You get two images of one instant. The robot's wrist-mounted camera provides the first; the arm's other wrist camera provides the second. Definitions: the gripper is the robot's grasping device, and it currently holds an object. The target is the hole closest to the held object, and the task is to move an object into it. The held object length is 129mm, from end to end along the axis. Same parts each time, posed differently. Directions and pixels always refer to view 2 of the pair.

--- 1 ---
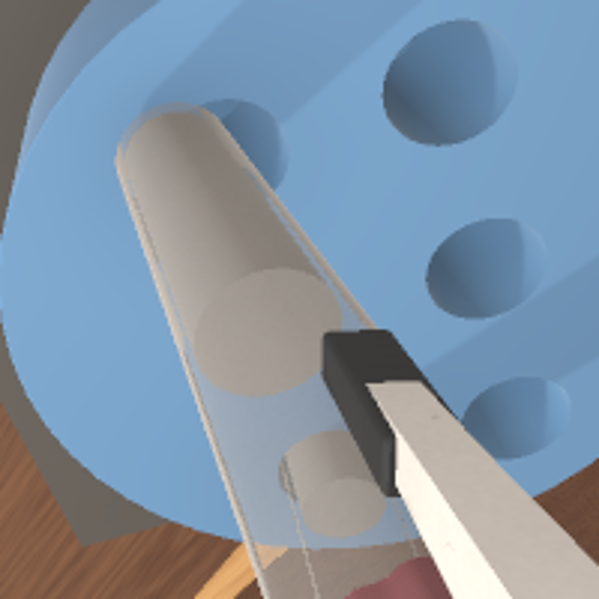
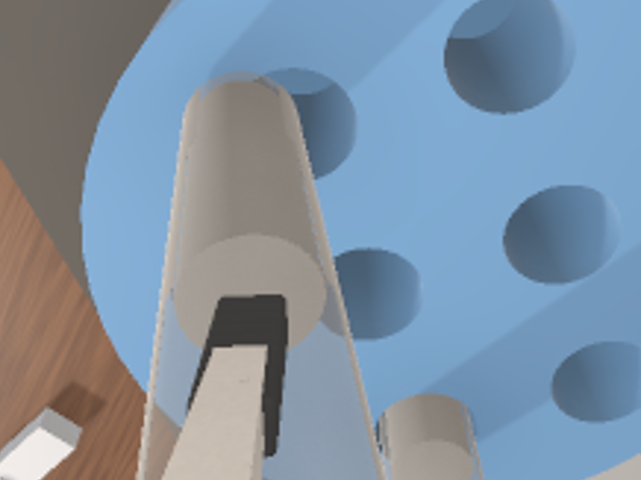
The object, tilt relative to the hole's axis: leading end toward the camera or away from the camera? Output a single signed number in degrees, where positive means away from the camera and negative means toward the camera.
3
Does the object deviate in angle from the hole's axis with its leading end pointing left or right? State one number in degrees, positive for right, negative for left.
-7
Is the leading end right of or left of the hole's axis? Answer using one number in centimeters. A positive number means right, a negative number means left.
-1.3
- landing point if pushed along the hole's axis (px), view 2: (241, 120)
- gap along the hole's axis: 0.2 cm

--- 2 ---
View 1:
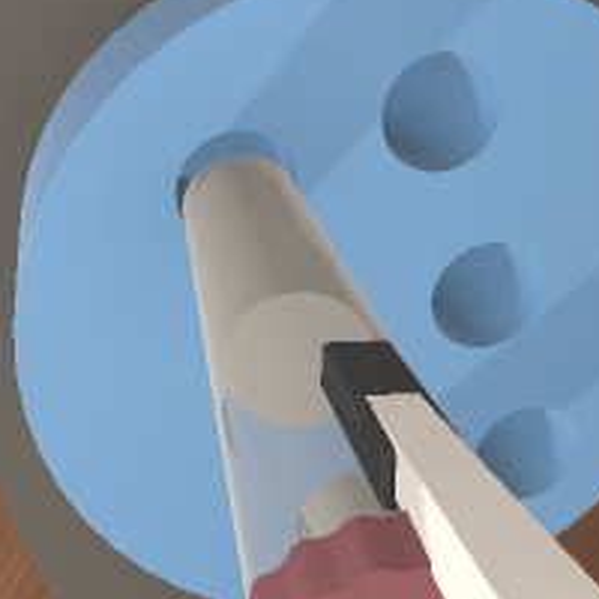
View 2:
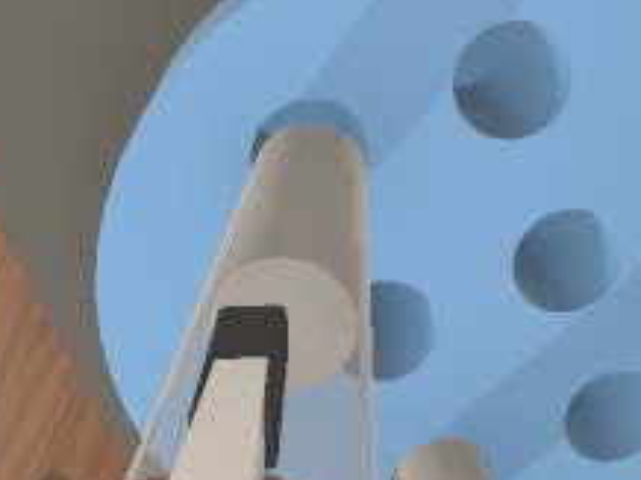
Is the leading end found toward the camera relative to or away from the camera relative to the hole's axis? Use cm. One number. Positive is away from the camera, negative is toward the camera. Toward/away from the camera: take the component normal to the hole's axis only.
0.2
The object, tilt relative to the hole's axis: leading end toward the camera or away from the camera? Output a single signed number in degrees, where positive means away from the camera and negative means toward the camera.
2
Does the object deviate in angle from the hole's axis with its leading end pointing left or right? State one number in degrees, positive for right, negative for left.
7
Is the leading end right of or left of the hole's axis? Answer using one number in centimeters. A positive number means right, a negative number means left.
-0.1
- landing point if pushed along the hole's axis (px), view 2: (309, 166)
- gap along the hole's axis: 0.5 cm

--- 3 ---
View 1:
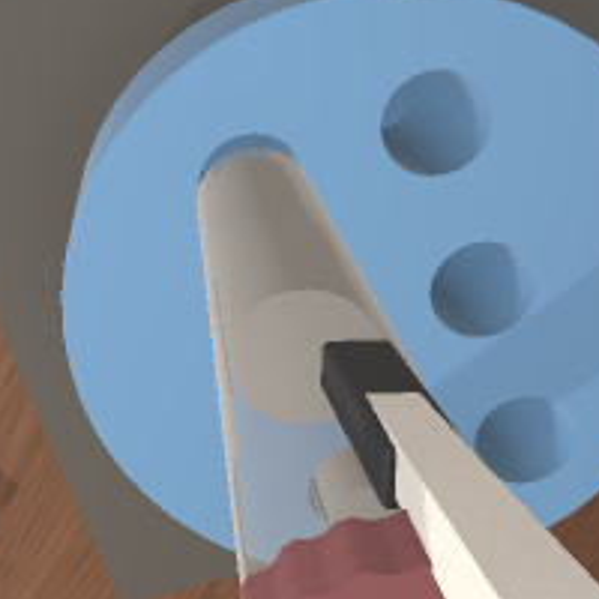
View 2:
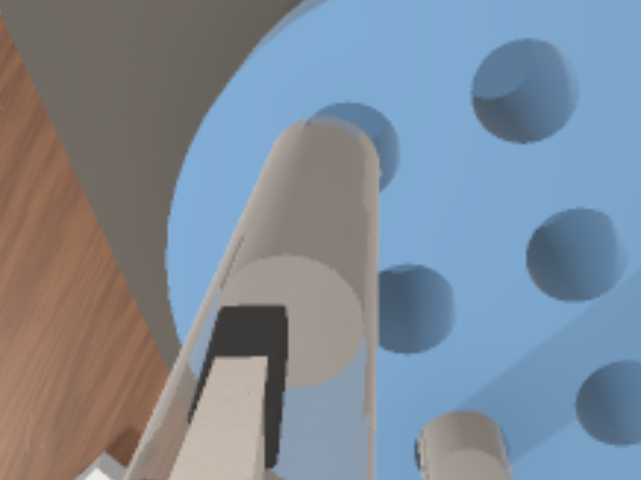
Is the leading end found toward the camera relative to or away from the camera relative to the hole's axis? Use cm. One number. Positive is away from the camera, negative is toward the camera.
-0.8
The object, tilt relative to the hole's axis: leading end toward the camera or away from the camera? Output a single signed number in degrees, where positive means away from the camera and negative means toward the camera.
-2
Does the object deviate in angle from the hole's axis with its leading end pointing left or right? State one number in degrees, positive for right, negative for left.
2
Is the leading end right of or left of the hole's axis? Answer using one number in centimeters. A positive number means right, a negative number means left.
-0.6
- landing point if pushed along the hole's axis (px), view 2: (328, 127)
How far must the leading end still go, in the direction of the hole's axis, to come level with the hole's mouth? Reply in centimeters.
Hard to tell at this size: roughly 2.3 to 4.7 cm. A closer look would help.
